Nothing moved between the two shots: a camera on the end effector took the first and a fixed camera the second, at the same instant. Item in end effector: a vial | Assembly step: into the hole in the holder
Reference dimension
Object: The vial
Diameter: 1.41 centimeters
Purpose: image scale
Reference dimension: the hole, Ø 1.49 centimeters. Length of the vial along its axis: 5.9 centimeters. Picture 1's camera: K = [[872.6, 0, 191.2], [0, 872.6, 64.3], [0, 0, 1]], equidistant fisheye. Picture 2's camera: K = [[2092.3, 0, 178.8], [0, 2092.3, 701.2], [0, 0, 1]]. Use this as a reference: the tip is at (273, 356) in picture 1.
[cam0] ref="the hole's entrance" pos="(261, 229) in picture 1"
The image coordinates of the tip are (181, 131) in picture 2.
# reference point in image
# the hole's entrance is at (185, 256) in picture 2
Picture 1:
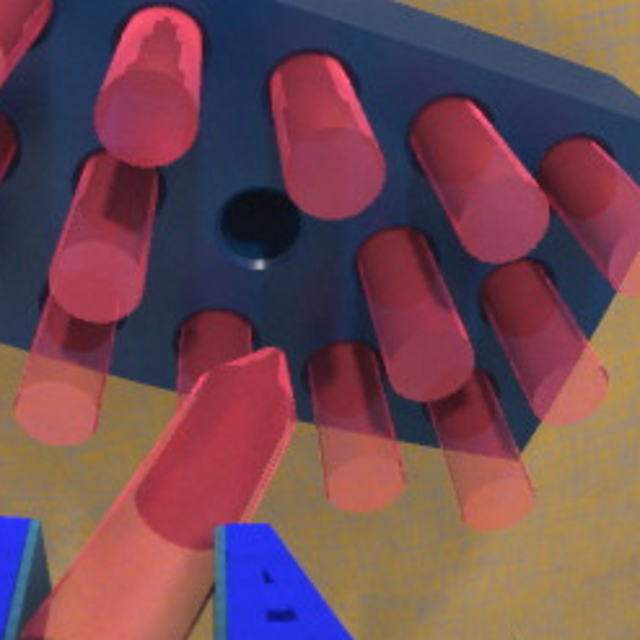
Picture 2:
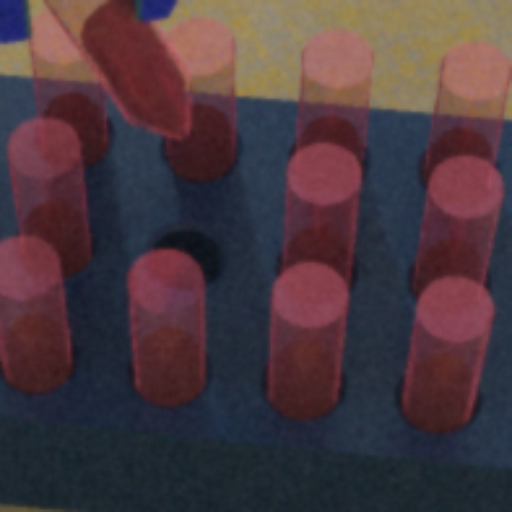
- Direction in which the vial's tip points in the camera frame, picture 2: [0.36, 0.30, 0.88]
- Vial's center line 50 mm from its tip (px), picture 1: (119, 617)
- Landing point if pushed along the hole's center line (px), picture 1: (260, 225)
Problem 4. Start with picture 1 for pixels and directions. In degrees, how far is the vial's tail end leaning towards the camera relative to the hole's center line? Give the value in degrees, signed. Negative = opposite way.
3.2
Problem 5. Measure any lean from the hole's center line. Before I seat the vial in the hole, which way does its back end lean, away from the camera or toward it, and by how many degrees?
Toward the camera, by 3.2 degrees.
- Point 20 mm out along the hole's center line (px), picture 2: (184, 199)
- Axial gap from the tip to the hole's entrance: 41 mm
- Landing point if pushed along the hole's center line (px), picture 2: (184, 253)
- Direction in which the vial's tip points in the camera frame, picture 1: [0.37, -0.26, 0.89]
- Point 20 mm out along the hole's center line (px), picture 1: (266, 286)
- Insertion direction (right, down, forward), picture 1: [0.03, -0.30, 0.95]
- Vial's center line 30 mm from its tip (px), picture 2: (119, 40)
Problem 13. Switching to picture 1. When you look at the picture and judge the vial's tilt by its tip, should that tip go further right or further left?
The tip should go further left.
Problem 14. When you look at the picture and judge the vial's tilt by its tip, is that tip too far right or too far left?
The tip is too far right.
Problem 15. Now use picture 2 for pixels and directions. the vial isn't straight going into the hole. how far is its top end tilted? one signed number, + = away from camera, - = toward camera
-2.5°
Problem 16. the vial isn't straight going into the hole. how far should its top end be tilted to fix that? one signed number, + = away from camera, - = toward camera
+2.5°
